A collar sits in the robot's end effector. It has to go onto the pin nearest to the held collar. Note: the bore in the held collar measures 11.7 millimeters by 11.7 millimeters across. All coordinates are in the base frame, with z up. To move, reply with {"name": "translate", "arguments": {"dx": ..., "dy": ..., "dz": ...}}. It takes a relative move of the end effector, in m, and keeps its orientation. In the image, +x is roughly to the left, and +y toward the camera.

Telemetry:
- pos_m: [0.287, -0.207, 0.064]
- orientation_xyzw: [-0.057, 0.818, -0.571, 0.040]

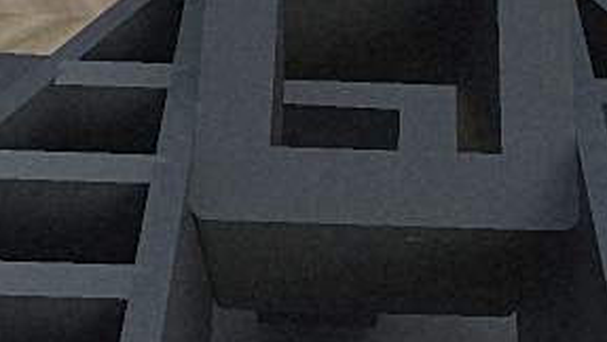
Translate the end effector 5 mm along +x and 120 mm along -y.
{"name": "translate", "arguments": {"dx": 0.005, "dy": -0.120, "dz": 0.000}}
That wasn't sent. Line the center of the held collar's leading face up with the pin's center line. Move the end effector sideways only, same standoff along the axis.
{"name": "translate", "arguments": {"dx": 0.003, "dy": 0.001, "dz": 0.000}}
